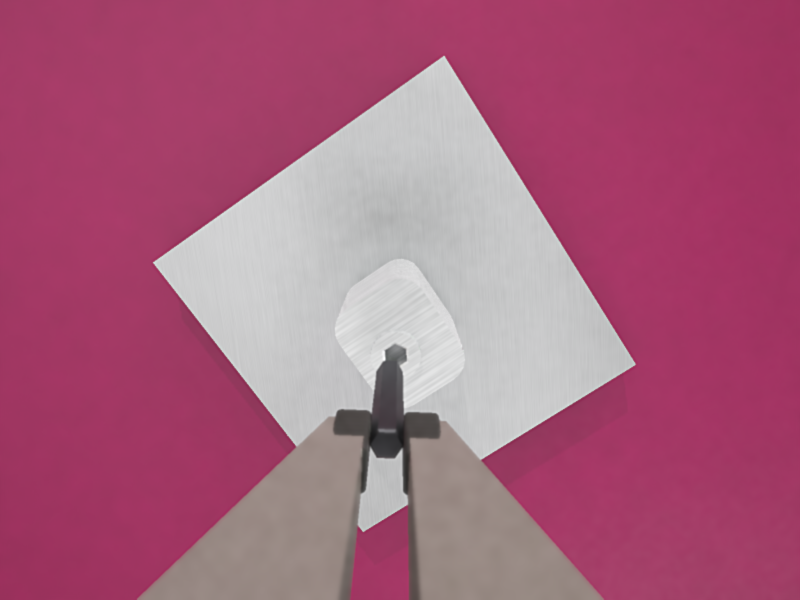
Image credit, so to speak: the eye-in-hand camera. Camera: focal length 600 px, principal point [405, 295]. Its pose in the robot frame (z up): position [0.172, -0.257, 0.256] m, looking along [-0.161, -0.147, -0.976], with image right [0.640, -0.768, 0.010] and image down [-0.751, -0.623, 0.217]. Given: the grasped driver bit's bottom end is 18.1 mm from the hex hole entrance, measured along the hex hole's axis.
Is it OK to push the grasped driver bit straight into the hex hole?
No. Turn the grasped driver bit 23.3° clockwise, as seen from its rear end. Shift the grasped driver bit 1.7 mm to the right and 1.4 mm away from the viewer. Then guide it straight in.
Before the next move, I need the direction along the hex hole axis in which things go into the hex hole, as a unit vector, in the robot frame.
[0.00, 0.00, -1.00]
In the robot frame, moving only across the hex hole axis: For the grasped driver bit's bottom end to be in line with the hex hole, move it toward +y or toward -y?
-y
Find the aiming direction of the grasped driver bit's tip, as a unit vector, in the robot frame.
[0.00, 0.00, -1.00]
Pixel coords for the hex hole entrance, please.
[395, 356]
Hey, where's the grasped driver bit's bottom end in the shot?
[389, 371]
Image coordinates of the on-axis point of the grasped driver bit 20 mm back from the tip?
[388, 397]
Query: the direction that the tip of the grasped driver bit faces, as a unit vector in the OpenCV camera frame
[-0.01, -0.22, 0.98]
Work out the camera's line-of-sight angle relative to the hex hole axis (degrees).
18.3
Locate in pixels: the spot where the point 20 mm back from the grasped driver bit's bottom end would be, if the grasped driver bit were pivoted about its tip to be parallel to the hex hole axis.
[388, 397]
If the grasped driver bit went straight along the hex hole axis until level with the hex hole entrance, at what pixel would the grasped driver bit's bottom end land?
[390, 352]
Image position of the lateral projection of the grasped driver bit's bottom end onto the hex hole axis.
[395, 375]
